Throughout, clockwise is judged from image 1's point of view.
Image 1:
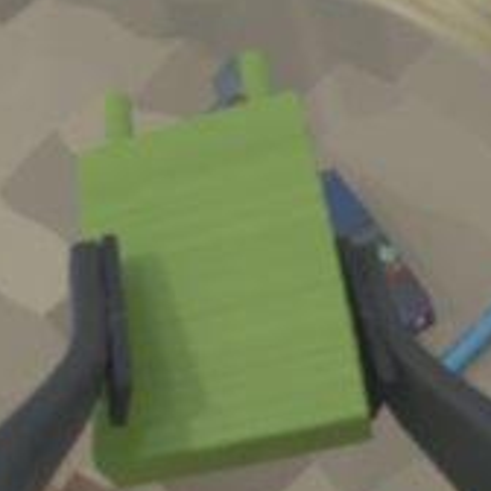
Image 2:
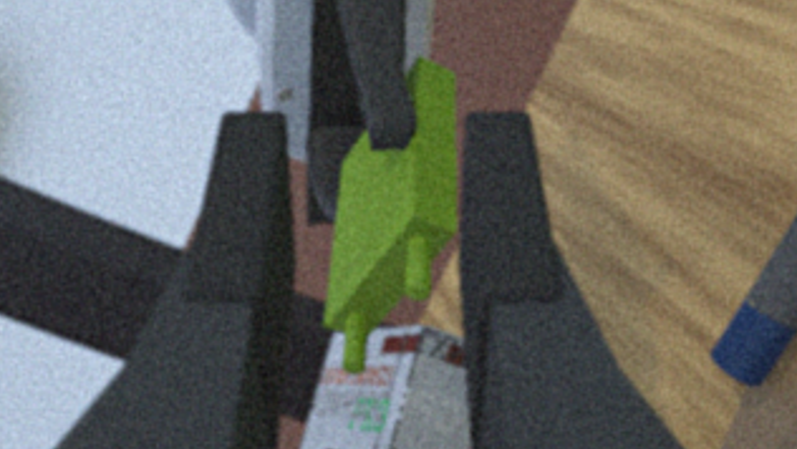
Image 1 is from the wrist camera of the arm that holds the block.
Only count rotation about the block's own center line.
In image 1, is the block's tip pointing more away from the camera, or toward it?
away
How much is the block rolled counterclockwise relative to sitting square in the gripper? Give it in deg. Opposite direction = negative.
25.9
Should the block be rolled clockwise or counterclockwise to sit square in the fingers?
clockwise
